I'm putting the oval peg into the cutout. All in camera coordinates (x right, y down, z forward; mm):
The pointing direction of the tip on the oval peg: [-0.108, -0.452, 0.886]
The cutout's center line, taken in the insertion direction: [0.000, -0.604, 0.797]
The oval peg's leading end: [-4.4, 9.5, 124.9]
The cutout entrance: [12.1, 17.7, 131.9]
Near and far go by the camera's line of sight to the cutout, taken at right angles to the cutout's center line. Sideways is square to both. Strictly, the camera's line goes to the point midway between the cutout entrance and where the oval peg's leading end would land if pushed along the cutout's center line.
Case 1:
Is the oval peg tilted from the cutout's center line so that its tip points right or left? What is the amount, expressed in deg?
left, 7°
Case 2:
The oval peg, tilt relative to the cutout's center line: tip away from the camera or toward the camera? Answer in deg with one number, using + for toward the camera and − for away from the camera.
-10
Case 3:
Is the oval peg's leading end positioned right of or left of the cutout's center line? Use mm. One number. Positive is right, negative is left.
-16.1
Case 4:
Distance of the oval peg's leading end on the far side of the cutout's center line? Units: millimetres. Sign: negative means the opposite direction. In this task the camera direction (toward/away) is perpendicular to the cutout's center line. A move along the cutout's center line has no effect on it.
-11.4
